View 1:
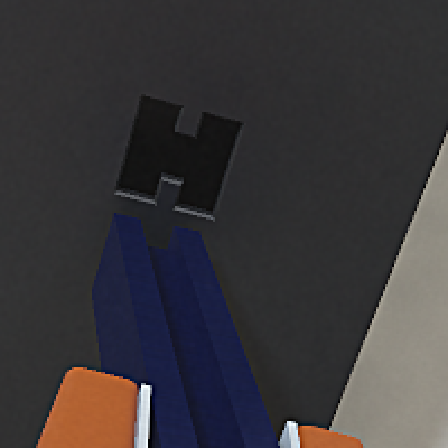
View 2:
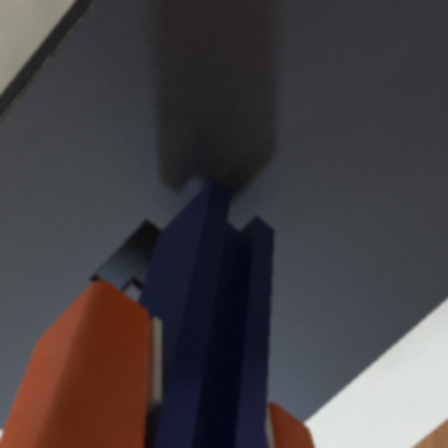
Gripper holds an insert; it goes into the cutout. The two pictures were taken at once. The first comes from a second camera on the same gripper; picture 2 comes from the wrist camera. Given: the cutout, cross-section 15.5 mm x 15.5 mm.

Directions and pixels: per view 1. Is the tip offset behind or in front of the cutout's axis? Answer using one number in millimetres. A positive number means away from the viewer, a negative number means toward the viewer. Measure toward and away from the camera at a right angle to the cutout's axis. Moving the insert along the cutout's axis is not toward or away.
15.1

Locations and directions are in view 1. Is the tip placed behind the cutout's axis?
yes
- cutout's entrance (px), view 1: (178, 158)
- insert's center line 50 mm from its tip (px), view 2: (187, 391)
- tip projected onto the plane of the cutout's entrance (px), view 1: (145, 248)

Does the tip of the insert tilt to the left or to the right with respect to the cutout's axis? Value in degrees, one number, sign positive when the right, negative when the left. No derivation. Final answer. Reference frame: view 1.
-7.6

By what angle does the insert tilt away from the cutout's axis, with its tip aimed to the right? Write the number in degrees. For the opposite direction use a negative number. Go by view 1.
-7.6

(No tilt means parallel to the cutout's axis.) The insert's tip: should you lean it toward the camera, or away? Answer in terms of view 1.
away
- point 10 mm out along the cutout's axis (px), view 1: (178, 180)
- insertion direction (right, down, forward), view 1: [0.01, -0.39, 0.92]

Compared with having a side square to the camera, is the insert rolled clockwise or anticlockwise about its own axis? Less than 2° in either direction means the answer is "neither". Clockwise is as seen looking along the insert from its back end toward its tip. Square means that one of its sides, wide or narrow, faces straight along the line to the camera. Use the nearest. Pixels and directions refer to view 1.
clockwise
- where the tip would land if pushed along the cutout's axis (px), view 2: (216, 217)

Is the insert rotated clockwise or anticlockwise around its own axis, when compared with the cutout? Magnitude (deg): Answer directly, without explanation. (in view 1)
clockwise, 0.6°
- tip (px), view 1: (144, 259)
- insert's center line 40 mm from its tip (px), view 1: (179, 402)
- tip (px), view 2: (216, 229)

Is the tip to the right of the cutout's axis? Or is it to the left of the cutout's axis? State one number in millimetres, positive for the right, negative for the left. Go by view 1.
-4.7

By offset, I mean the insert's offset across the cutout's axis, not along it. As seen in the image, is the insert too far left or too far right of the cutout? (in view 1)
Too far left
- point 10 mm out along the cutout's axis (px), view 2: (151, 305)
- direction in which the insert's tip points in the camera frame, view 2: [0.14, -0.36, 0.92]
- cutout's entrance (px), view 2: (153, 274)

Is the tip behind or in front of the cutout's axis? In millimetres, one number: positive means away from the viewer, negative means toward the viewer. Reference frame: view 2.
-11.3

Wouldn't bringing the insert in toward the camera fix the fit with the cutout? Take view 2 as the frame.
No
